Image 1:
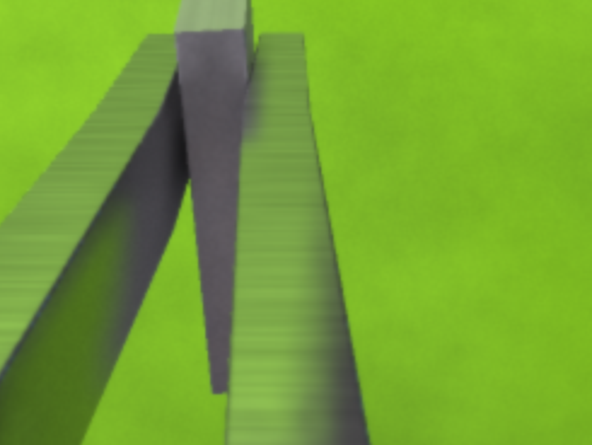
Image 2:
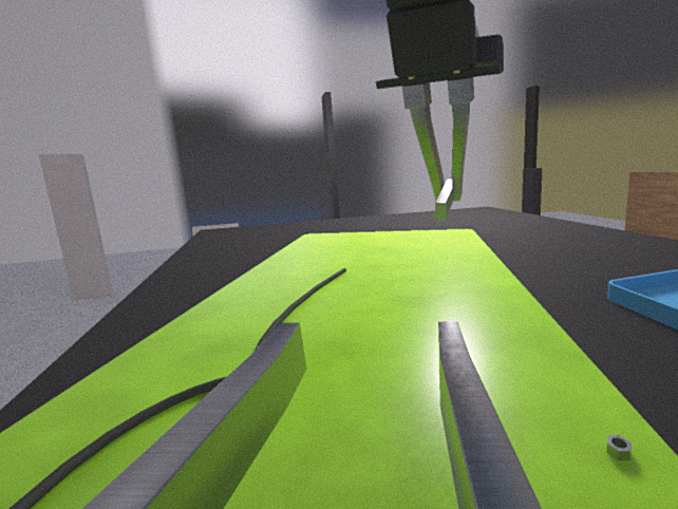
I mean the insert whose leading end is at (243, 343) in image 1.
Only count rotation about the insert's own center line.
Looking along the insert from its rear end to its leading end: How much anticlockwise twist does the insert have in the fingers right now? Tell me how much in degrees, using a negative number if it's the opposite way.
6

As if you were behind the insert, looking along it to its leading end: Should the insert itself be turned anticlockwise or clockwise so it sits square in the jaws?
Clockwise

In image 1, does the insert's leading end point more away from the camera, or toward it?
Away

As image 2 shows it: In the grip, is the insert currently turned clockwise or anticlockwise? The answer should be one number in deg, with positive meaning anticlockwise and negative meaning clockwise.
-6
